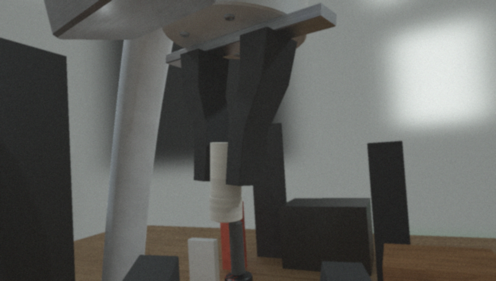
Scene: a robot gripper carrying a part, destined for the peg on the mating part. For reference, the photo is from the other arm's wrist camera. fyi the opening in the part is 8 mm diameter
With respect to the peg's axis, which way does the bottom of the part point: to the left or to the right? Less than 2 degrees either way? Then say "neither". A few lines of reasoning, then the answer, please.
Bottom at (225, 218)
30 mm back along its center line: (226, 160)
If it were straight, that would be at (222, 160)
The difference has a component of 3.5 px to the right
At about 1.92 px/mm, that's 3.5 / 1.92 = 1.8 mm
Its top leans asin(1.8 / 30) = 3° that way, so its bottom points to the left
Answer: Left

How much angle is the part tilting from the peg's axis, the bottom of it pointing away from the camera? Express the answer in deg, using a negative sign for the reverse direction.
5
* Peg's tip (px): (235, 220)
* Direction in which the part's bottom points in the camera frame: [-0.01, 1.00, 0.04]
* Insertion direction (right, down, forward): [0.06, 1.00, -0.04]
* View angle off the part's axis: 75 degrees
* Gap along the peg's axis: 2.3 mm
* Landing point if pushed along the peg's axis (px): (226, 222)
